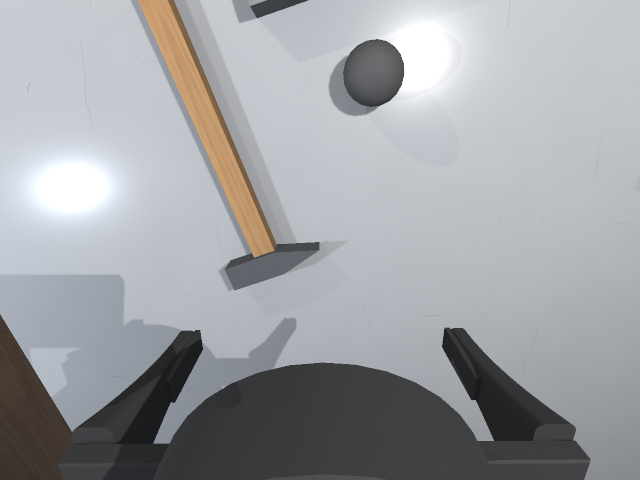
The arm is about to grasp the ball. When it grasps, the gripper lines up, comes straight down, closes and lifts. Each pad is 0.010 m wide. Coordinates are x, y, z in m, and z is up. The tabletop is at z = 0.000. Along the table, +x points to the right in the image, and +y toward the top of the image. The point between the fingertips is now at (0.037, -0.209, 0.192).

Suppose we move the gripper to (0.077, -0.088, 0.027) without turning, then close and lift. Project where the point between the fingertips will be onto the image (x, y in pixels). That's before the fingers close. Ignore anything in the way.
(373, 74)

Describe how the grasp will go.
It's held firmly, and lifts cleanly.

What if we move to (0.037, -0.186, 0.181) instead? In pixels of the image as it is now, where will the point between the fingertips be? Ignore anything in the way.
(322, 277)

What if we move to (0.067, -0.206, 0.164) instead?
(382, 299)
